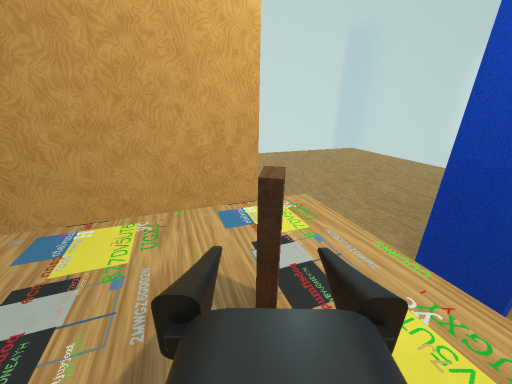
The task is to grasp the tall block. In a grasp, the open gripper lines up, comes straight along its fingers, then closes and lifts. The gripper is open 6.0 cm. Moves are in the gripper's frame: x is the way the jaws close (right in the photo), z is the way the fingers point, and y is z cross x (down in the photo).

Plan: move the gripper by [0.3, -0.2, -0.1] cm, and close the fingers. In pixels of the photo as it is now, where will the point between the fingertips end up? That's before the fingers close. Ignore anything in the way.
[274, 246]

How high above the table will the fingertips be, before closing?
7.6 cm

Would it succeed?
No

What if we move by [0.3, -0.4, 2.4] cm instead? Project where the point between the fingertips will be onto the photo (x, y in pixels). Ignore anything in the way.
[271, 225]

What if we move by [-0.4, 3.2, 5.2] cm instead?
[261, 243]
